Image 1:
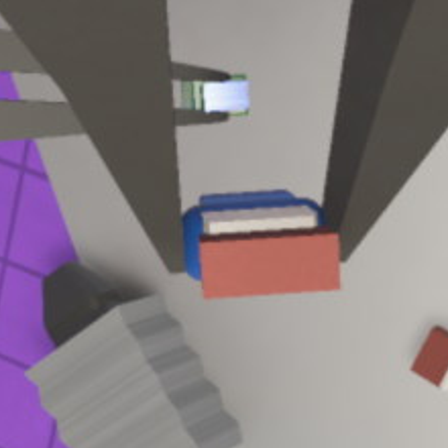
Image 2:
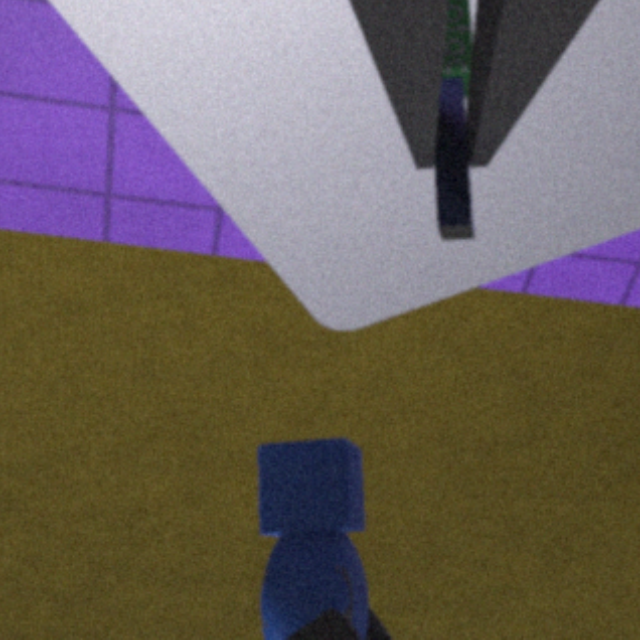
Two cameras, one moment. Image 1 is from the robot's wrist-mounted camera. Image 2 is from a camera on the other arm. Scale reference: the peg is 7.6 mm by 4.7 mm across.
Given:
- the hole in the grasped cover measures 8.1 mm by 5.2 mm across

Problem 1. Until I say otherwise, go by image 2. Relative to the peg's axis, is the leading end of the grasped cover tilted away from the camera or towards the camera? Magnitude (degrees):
away, 1.3°

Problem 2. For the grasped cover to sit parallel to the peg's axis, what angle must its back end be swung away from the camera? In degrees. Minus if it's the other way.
1.3

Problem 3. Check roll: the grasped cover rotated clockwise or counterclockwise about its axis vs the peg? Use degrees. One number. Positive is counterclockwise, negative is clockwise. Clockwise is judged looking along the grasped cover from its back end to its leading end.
0.0

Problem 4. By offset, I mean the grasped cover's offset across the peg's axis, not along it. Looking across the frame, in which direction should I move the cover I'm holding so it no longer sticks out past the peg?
To the right.

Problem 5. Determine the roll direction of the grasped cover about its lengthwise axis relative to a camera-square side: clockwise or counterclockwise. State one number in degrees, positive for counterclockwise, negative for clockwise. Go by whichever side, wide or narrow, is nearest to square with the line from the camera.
10.2

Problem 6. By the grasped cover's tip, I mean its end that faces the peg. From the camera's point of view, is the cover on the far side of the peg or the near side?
The far side

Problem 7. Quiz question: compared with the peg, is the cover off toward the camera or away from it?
Away from it

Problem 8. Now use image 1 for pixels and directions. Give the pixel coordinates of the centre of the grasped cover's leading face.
(246, 227)

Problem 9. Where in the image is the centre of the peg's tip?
(226, 96)

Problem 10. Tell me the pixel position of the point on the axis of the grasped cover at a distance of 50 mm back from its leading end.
(270, 266)

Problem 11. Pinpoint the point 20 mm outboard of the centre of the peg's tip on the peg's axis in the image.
(234, 95)

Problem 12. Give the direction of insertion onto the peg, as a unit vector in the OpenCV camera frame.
[-0.06, -0.13, 0.99]

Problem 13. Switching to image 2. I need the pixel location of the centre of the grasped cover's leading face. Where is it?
(311, 445)

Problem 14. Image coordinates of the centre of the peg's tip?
(456, 233)

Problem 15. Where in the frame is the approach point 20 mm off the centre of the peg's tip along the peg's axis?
(466, 381)

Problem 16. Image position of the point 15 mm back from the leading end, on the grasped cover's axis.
(315, 569)

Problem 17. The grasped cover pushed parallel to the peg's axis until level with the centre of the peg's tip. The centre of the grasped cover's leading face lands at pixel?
(307, 244)

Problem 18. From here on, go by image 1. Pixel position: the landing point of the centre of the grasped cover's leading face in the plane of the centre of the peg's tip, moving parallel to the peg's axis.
(234, 211)
